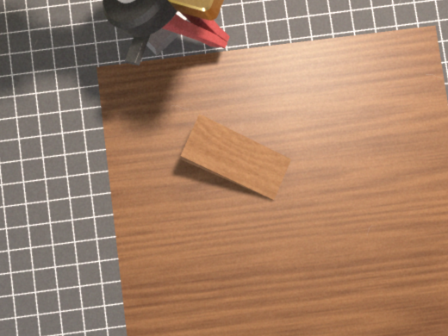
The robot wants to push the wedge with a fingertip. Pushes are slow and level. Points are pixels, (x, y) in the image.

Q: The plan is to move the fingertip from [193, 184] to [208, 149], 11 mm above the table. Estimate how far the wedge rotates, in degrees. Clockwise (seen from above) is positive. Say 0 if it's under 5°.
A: 23
